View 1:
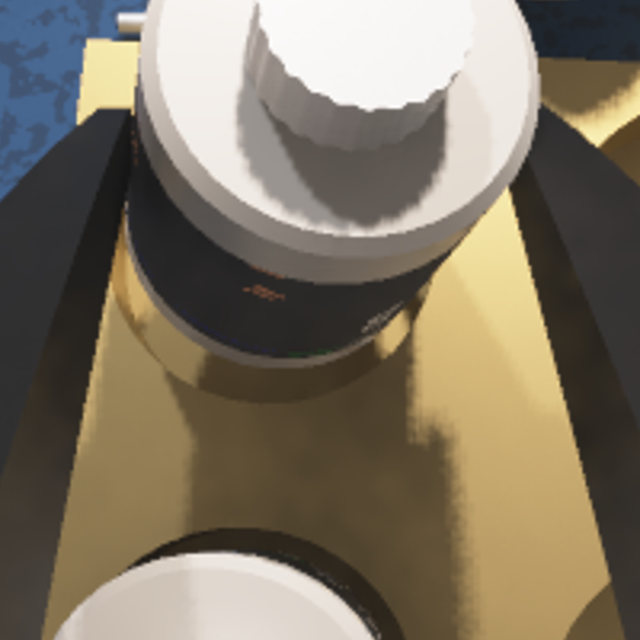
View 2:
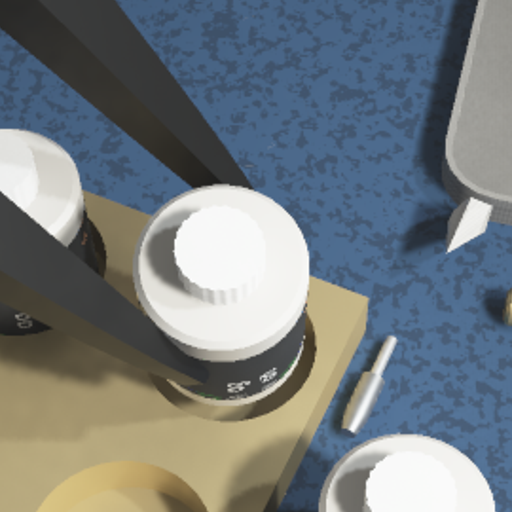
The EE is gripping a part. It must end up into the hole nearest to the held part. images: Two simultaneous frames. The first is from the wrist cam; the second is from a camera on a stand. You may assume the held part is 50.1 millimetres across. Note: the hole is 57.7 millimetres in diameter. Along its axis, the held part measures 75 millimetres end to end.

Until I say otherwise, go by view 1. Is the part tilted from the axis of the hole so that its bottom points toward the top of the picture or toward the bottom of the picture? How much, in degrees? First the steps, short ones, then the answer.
Bottom at (275, 223)
50 mm back along its center line: (328, 99)
If it were straight, that would be at (249, 130)
The difference has a component of 33.1 px toward the top of the picture
At about 7.36 px/mm, that's 33.1 / 7.36 = 4.5 mm
Its rear end leans asin(4.5 / 50) = 5° that way, so its bottom points toward the bottom of the picture
Final answer: 5° down
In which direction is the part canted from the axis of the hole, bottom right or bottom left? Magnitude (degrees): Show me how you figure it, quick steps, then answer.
Bottom at (275, 223)
50 mm back along its center line: (328, 99)
If it were straight, that would be at (249, 130)
The difference has a component of 78.6 px right
At about 7.75 px/mm, that's 78.6 / 7.75 = 10.1 mm
Its rear end leans asin(10.1 / 50) = 12° that way, so its bottom points left
Final answer: 12° left
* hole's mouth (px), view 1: (270, 237)
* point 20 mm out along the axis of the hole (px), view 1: (261, 208)
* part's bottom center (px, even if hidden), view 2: (227, 334)
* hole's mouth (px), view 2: (229, 344)
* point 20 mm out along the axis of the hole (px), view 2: (227, 313)
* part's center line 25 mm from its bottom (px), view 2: (225, 308)
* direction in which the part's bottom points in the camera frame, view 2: [-0.04, 0.27, 0.96]
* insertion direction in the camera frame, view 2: [-0.03, 0.48, 0.88]
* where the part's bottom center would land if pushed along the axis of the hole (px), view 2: (228, 348)
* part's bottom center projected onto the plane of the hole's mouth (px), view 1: (279, 236)
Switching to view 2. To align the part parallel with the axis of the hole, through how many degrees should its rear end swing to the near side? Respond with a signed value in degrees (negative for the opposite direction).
-13
